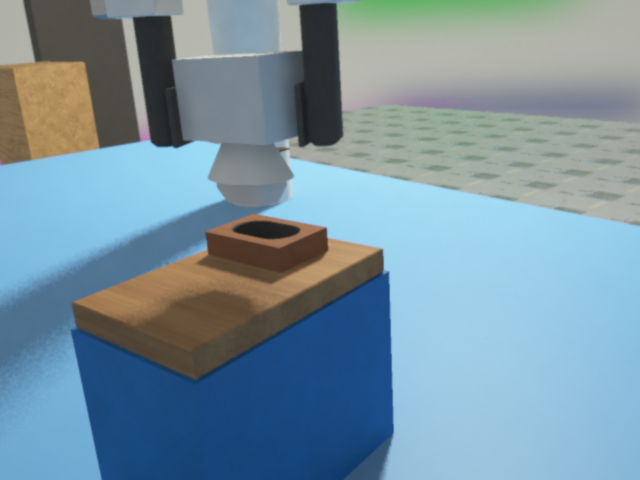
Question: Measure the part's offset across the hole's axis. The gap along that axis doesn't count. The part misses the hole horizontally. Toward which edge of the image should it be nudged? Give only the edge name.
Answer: right
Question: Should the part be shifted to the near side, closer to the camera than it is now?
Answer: No
